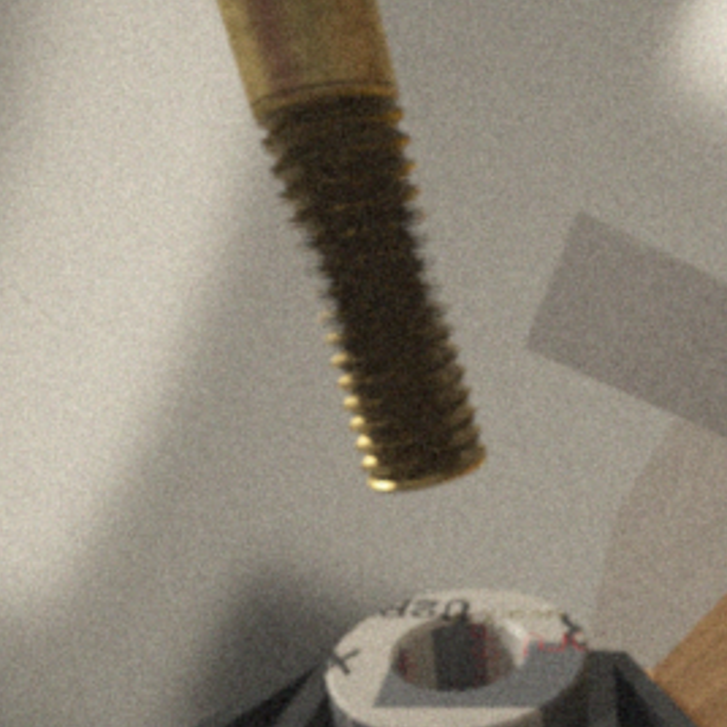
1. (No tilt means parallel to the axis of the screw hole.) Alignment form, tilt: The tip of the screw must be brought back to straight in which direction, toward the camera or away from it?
The tip must be brought back 4° away from the camera.

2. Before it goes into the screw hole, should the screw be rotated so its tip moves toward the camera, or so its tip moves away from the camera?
It should be rotated so its tip moves away from the camera.

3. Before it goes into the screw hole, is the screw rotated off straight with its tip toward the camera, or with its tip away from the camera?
It's rotated with its tip toward the camera.

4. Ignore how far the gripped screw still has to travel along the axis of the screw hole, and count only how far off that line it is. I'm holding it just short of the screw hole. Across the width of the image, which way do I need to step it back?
To the right.

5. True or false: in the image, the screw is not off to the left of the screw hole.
False

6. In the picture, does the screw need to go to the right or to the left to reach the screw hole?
It needs to go to the right.

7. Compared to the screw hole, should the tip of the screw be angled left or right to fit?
Left.

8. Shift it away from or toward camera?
Toward

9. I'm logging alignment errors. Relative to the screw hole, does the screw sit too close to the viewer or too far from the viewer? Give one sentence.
It sits too far from the viewer.

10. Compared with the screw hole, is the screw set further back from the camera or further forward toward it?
Further back
